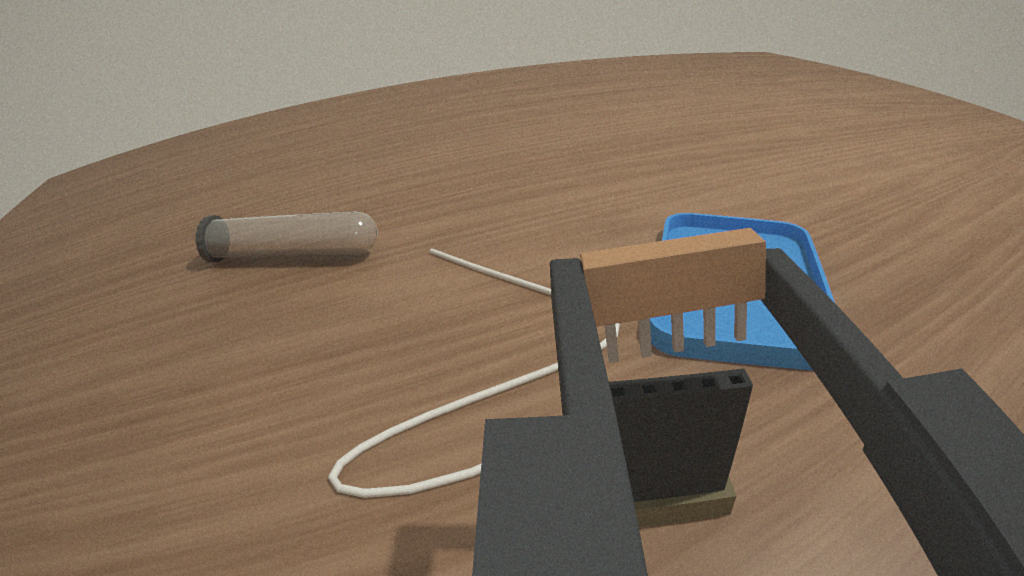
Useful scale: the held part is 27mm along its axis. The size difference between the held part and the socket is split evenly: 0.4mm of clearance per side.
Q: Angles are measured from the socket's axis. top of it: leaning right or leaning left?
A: left
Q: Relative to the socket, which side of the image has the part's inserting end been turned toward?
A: Right
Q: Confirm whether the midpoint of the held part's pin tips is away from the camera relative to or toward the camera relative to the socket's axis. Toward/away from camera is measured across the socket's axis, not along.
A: toward
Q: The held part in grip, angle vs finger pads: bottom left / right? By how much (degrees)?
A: right, 6°
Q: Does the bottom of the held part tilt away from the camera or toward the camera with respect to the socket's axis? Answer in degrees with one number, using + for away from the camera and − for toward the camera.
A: -3
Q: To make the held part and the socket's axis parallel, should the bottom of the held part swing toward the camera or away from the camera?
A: away
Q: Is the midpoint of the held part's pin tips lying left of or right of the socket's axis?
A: left
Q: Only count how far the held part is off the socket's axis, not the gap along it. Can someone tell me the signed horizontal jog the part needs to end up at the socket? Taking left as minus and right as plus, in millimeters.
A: +1.4 mm
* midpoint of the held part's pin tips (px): (678, 349)
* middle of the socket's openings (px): (679, 384)
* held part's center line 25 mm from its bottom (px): (673, 253)
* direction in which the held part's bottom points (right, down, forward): [0.18, 0.90, 0.41]
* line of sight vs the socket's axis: 50°
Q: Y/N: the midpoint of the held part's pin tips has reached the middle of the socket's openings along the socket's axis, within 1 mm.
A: no
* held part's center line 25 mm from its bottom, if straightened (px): (687, 256)
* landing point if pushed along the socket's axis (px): (673, 388)
